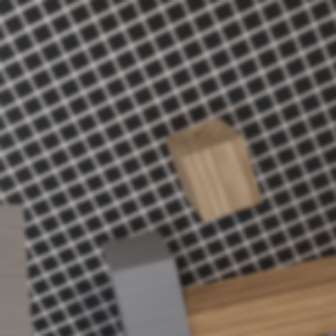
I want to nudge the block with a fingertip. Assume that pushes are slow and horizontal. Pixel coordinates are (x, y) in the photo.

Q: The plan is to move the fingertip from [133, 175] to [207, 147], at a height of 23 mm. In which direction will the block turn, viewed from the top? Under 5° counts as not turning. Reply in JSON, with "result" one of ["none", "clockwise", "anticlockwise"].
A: {"result": "clockwise"}
